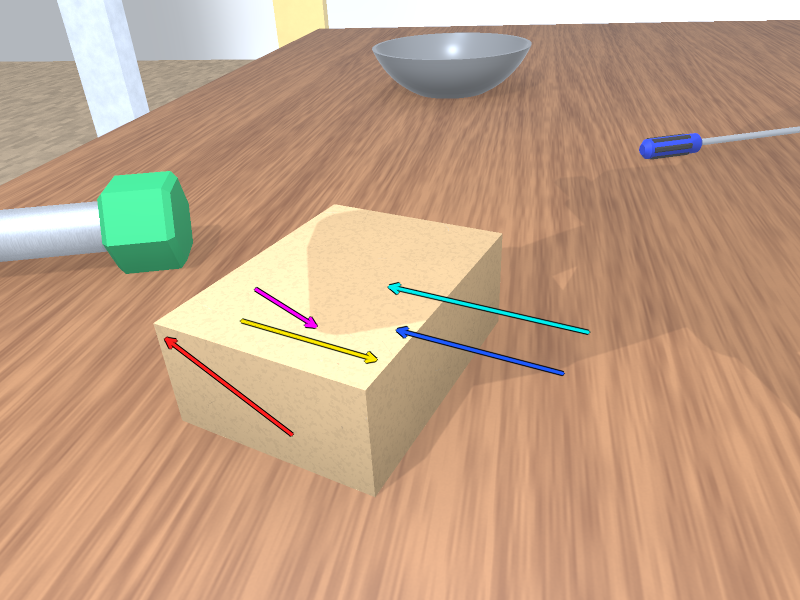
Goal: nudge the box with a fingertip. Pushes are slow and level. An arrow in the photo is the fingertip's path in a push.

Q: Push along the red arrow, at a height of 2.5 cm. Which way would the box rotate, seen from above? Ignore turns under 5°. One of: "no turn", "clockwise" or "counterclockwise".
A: clockwise
